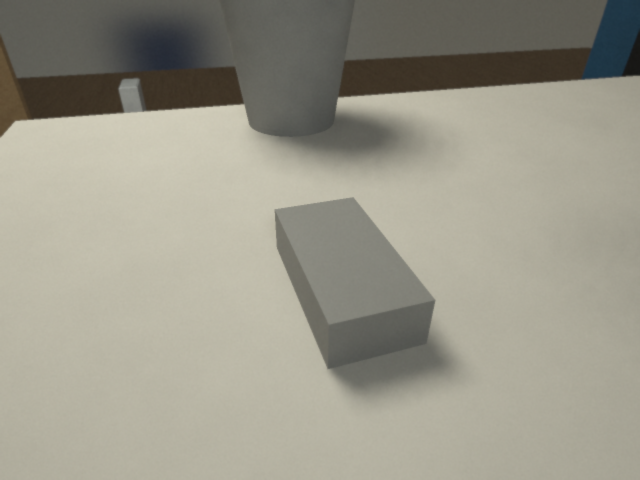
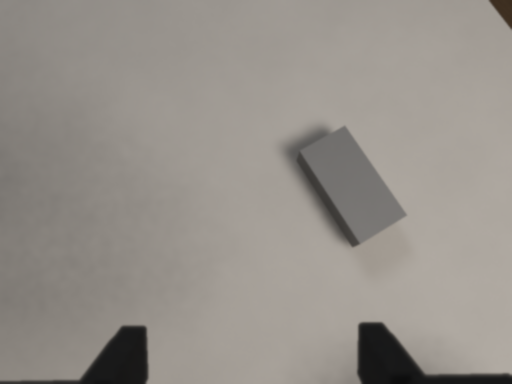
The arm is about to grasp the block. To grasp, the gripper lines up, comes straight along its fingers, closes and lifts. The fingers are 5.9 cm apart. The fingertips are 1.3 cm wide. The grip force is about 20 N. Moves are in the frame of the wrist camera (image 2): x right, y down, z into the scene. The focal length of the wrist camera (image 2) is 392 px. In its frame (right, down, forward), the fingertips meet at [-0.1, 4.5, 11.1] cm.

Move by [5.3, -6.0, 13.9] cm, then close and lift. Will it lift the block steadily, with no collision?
Yes

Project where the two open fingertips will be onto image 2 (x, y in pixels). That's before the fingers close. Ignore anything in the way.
[291, 168] and [384, 167]
